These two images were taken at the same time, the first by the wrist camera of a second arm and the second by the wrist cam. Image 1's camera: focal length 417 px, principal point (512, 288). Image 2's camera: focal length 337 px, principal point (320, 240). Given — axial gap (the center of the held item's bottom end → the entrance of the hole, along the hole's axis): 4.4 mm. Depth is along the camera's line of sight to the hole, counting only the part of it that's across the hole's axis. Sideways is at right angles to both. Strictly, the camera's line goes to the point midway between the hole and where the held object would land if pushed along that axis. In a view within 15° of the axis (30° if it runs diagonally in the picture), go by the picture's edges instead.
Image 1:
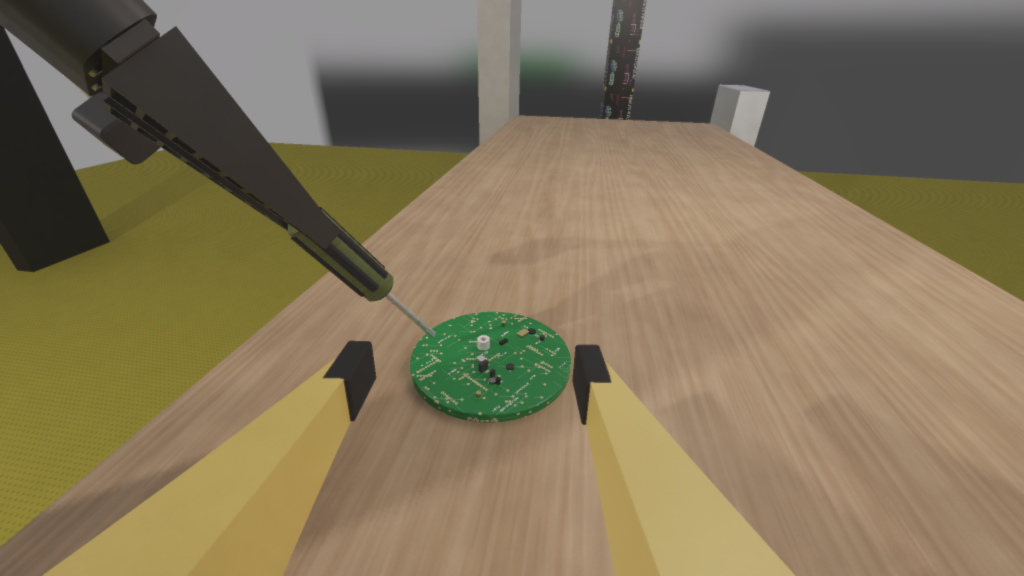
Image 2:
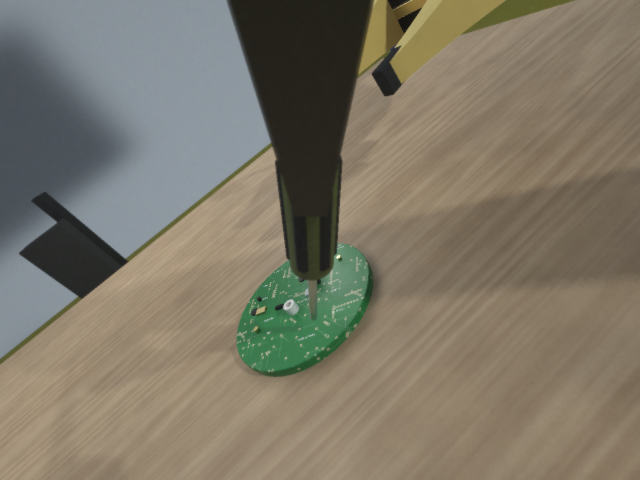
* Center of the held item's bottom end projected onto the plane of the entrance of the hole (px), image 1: (433, 339)
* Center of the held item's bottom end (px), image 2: (313, 317)
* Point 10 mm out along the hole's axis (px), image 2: (280, 296)
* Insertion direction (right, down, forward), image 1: [-0.02, 0.87, 0.49]
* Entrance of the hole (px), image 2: (288, 304)
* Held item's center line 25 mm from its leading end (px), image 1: (412, 316)
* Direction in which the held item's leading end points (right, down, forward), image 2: [0.00, 0.66, 0.75]
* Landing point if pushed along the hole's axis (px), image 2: (317, 321)
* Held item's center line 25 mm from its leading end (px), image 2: (312, 296)
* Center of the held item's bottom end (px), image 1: (433, 335)
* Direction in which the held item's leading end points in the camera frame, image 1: [0.49, 0.61, 0.63]

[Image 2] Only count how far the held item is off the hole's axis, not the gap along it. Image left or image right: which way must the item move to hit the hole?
Image left

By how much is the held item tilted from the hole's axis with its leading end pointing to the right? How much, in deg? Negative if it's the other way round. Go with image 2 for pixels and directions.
-17.5
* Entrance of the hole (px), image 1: (483, 338)
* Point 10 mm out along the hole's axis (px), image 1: (483, 328)

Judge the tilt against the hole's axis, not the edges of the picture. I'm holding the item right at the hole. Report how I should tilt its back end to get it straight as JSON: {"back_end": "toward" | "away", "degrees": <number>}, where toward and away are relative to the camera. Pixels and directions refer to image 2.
{"back_end": "away", "degrees": 29.7}

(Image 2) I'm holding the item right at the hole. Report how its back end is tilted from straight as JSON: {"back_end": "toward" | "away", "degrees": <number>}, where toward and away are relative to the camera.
{"back_end": "toward", "degrees": 29.7}

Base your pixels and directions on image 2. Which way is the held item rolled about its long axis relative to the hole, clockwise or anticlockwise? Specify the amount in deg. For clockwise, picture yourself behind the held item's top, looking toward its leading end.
Unclear from this view: probably between 9.0° clockwise and 26.0° anticlockwise. I'd look again from closer, or from another side.

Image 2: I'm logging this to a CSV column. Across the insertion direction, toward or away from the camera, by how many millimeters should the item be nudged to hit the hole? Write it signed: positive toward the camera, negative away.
-36.9

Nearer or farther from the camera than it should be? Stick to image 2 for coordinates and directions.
nearer
